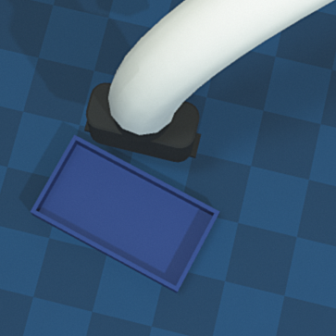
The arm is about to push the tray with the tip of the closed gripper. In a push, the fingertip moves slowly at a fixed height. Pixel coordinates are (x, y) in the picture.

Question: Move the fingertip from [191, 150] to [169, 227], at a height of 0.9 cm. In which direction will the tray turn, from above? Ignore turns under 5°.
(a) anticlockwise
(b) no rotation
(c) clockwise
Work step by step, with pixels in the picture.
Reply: In the picture, it goes mostly down.
The center of mass is at [125, 214].
The push's line passes right of the center of mass.
Pushing down, right of the center of mass, turns it clockwise.
Answer: c
